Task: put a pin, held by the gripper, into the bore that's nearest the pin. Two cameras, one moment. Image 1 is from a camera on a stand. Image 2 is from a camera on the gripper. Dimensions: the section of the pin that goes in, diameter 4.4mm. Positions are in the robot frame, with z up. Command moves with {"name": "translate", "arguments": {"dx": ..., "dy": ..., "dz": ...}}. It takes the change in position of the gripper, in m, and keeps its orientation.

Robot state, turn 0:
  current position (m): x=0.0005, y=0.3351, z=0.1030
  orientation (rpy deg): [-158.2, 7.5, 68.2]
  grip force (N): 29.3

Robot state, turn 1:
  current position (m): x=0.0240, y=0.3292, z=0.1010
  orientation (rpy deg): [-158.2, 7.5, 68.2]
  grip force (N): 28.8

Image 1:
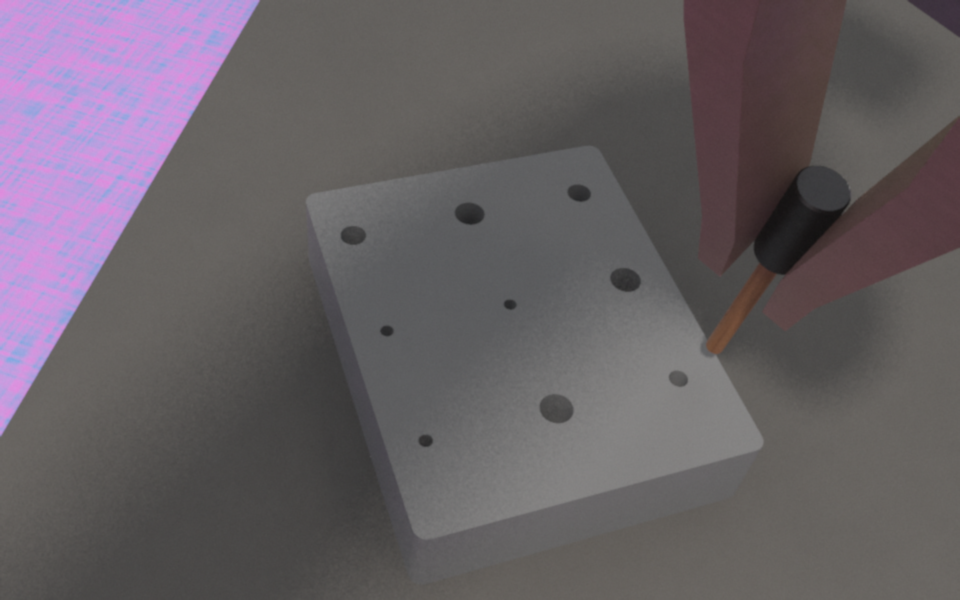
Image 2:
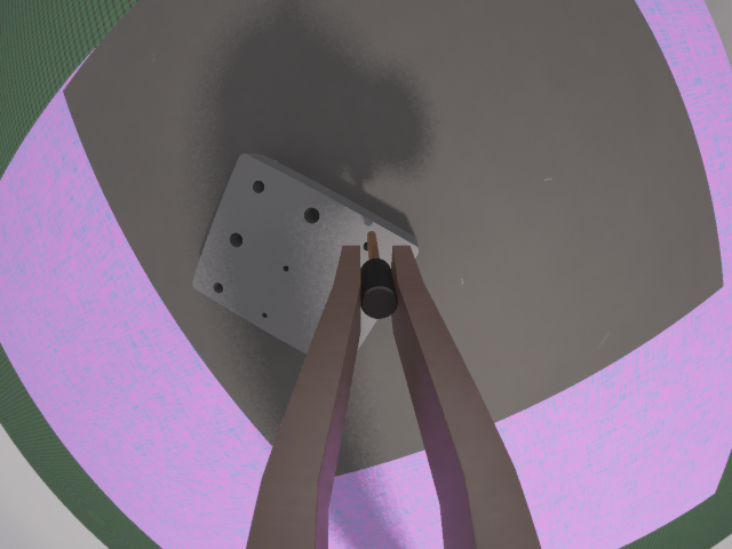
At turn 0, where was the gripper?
x=0.0005, y=0.3351, z=0.1030
